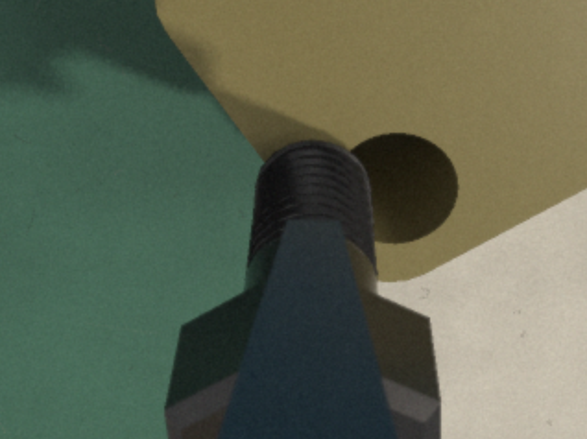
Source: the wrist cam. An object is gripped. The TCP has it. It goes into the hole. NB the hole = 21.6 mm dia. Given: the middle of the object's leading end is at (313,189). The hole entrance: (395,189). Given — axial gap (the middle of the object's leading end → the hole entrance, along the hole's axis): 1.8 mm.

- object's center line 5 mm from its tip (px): (313,203)
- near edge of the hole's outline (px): (393,132)
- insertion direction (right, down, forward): [0.03, -0.49, 0.87]
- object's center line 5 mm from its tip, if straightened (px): (313,203)
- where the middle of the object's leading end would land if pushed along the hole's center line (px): (313,184)
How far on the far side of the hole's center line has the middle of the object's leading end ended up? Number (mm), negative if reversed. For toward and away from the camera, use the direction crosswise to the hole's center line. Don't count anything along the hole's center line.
-1.7
